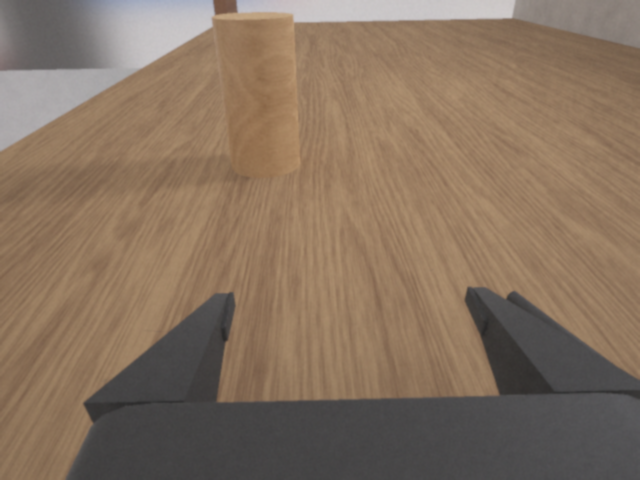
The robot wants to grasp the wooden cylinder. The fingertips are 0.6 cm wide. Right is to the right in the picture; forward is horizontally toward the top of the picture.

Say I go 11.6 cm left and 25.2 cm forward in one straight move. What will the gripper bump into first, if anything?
The wooden cylinder
